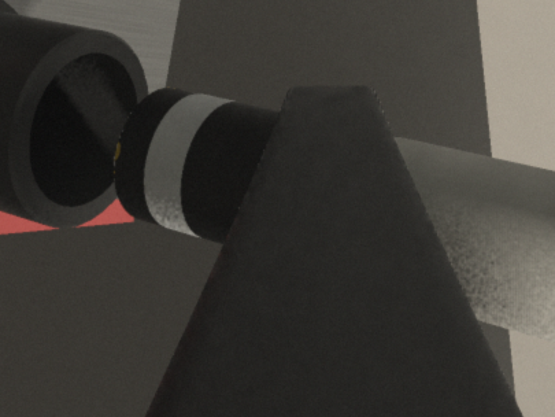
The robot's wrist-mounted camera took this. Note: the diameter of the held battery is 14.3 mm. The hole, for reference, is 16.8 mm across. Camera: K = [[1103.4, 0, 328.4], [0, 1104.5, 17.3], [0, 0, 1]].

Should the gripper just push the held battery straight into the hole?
No. Move the held battery 0.0032 m nearer to the camera. Then slide it straight in.
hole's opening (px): (86, 129)
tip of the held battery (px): (155, 152)
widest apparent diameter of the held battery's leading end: 136 px
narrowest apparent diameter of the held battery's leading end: 79 px
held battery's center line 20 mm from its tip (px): (316, 194)
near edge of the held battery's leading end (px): (114, 142)
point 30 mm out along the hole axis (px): (325, 189)
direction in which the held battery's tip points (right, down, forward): [-0.86, -0.14, 0.48]
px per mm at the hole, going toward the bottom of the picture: 9.4
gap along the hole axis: 0.0073 m
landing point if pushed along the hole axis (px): (103, 139)
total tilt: 1 degree
